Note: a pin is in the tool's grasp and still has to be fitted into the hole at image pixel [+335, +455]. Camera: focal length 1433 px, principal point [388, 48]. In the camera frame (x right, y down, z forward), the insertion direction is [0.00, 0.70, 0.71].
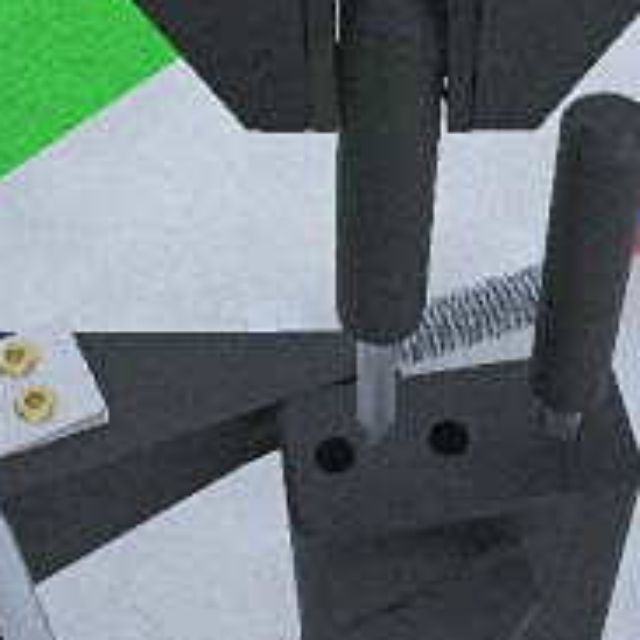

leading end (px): [374, 442]
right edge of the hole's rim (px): [355, 454]
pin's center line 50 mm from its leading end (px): [385, 205]
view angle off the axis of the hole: 29°
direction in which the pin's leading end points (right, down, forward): [-0.03, 0.70, 0.72]
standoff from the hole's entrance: 6.2 mm
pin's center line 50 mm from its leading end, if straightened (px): [370, 202]
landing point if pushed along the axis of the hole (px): [375, 466]
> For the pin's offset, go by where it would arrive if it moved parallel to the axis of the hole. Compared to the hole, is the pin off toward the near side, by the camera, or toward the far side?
Toward the near side, 1.8 mm.
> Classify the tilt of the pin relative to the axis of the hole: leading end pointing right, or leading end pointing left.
left
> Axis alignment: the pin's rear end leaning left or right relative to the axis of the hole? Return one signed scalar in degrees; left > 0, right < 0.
-2
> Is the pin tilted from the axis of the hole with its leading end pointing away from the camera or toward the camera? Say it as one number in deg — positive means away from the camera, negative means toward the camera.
0
